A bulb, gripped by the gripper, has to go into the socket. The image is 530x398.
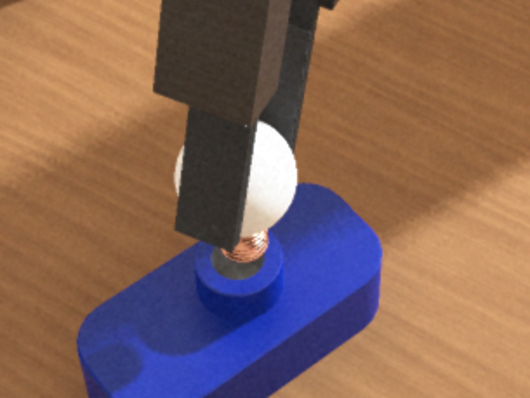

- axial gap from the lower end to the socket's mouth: 11.0 mm
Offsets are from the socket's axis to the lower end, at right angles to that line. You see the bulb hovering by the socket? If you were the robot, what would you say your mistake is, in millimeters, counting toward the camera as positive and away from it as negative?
+3.1 mm
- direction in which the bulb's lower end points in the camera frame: [0.01, 0.62, 0.78]
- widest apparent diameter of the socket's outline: 54 px
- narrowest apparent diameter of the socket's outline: 45 px
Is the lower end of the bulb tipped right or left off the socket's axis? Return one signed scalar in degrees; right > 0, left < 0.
2
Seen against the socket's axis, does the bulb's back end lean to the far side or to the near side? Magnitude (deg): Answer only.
near side, 2 degrees
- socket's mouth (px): (238, 257)
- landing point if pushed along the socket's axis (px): (245, 267)
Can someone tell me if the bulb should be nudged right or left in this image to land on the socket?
It should be nudged left.
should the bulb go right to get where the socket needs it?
no
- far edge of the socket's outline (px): (236, 234)
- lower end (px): (244, 242)
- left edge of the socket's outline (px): (211, 259)
